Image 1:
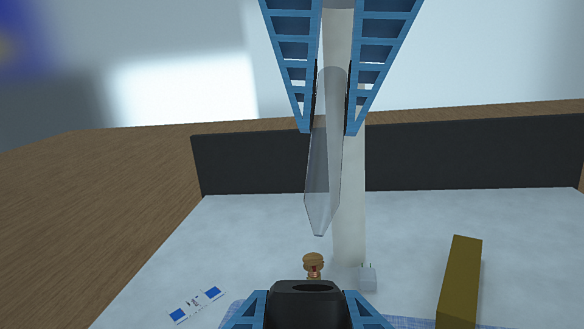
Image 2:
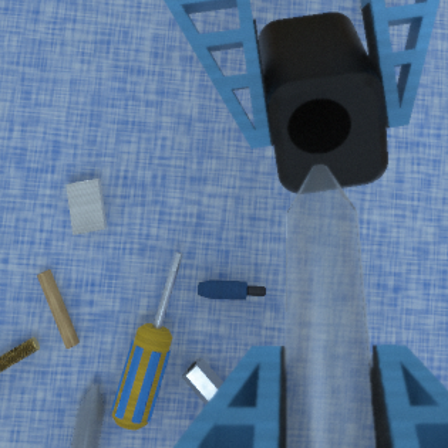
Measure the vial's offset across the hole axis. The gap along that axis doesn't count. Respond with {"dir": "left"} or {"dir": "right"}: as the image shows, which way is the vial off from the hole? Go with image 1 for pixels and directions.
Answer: {"dir": "right"}

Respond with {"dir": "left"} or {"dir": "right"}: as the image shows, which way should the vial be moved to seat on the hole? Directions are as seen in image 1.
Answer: {"dir": "left"}

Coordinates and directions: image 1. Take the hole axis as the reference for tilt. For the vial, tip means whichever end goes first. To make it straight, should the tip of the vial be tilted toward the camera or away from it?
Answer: The tip should be tilted 13.5° away from the camera.

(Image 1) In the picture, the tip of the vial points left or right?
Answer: left
